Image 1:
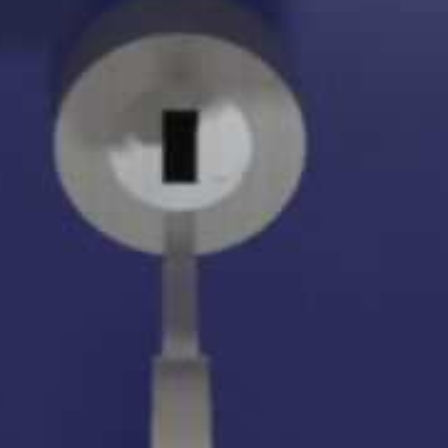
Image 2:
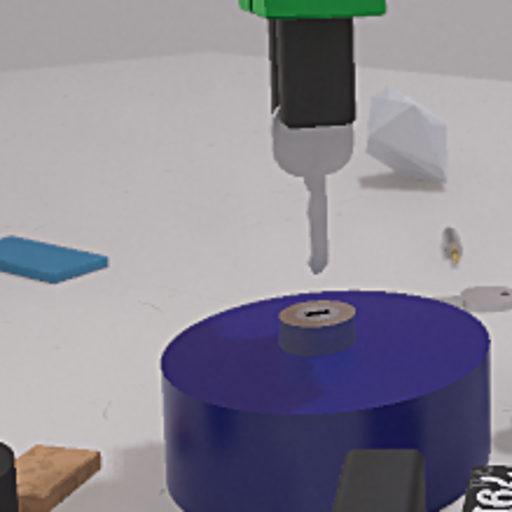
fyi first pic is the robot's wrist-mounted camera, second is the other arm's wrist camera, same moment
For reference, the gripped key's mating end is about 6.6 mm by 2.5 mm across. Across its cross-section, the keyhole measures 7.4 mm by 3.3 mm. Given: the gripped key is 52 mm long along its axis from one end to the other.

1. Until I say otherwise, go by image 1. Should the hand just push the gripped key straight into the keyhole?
Yes. It's lined up and straight, so push it straight in.
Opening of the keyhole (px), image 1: [179, 147]
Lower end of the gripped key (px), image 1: [179, 221]
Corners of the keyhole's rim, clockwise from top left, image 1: [161, 109], [198, 109], [198, 183], [161, 183]
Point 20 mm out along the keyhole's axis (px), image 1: [179, 273]
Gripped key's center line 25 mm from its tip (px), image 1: [180, 409]
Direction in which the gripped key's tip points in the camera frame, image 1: [0.00, -0.34, 0.94]
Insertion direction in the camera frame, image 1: [0.00, -0.34, 0.94]
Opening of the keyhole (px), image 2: [317, 313]
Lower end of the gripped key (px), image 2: [316, 272]
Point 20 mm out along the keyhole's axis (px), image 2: [315, 247]
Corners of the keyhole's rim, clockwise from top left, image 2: [303, 313], [328, 309], [331, 313], [306, 316]
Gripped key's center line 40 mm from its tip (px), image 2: [312, 138]
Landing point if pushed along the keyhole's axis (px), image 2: [317, 313]
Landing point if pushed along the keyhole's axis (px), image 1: [179, 147]
